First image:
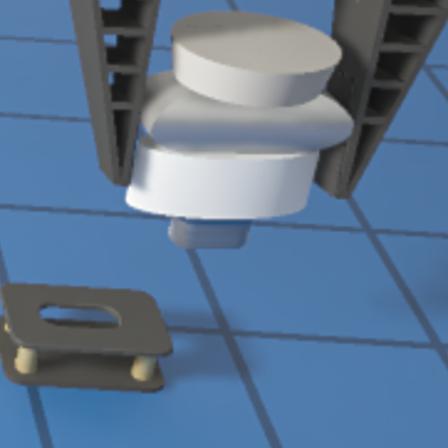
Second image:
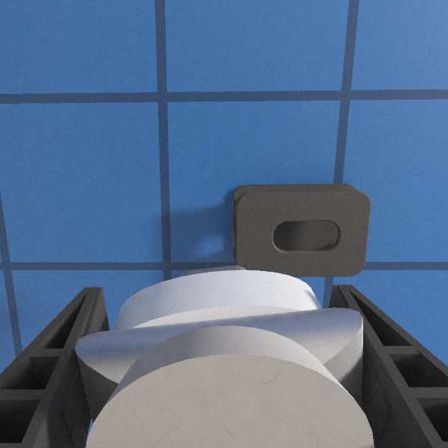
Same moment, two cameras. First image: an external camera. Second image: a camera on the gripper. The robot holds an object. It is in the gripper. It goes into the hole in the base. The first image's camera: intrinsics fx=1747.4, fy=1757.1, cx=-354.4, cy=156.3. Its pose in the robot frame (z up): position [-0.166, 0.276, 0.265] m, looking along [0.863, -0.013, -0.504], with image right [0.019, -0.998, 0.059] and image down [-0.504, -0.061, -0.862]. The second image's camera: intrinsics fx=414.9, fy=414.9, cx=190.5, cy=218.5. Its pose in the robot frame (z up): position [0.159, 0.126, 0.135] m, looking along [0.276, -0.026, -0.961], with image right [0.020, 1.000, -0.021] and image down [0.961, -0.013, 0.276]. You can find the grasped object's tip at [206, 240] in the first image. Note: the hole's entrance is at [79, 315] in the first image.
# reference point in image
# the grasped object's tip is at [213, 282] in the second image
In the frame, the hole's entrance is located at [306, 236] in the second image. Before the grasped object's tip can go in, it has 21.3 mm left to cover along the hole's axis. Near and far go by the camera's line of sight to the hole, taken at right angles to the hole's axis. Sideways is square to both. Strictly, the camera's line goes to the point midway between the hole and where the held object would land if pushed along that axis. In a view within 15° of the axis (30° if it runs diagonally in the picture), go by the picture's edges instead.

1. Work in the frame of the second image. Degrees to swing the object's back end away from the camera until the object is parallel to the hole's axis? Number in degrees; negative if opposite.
-1
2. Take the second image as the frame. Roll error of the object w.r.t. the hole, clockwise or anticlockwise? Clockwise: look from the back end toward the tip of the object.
anticlockwise
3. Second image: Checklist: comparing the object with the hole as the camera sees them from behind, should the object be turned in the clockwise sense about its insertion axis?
Yes
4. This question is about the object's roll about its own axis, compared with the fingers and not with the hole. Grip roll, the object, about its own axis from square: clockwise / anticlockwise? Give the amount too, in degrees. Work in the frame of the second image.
anticlockwise, 6°
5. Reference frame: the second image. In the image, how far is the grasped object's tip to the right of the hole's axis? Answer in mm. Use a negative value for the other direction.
-29.0
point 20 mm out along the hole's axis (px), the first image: [94, 249]
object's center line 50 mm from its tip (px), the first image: [250, 59]
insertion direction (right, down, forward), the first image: [-0.06, 0.86, 0.50]
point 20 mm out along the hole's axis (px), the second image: [325, 261]
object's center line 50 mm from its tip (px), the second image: [225, 433]
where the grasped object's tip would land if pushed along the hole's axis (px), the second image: [211, 253]
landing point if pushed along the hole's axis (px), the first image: [188, 309]
